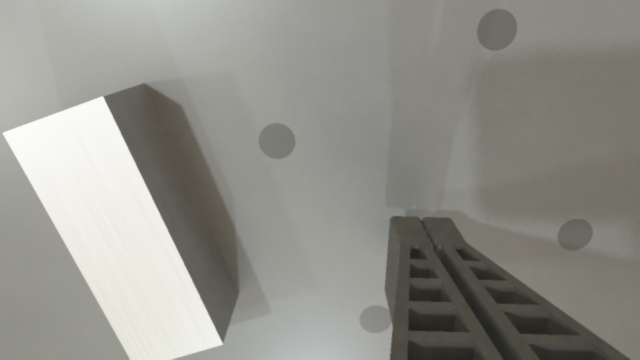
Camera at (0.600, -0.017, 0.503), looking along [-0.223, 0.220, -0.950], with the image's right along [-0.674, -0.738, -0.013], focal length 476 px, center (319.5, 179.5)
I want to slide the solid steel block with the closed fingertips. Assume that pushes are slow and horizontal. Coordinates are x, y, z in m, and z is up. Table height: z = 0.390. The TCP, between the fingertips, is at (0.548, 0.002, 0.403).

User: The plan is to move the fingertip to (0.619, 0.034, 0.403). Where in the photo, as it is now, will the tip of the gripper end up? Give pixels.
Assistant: (89, 125)

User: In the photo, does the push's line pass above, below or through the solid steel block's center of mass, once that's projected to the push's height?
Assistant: Above it

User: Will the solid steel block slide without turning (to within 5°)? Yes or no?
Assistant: No
